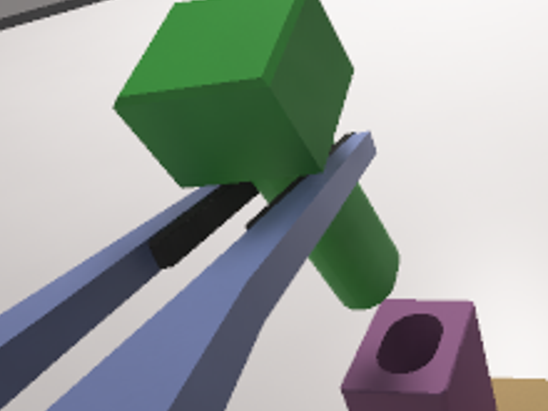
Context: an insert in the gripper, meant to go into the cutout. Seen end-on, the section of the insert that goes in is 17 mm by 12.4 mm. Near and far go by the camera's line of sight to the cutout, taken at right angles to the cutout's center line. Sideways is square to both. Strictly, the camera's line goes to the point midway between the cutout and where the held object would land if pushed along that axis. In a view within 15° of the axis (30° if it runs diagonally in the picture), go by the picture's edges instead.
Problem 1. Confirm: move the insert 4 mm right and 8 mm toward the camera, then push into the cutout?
Not yet. Swing the insert's back end 10° right and 13° away from the camera, pivoting on its tip. Turn it 4° clockwise, as seen from its back end. Then make that move, and slide it straight in.
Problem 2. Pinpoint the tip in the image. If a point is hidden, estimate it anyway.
(370,276)
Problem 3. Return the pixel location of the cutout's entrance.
(410,342)
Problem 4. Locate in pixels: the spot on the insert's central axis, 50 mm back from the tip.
(257,103)
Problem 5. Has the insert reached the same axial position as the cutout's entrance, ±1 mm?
No
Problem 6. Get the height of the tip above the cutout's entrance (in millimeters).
14 mm
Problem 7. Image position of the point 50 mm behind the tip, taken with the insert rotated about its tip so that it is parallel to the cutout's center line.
(302,55)
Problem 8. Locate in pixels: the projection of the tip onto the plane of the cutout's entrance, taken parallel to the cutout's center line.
(385,323)
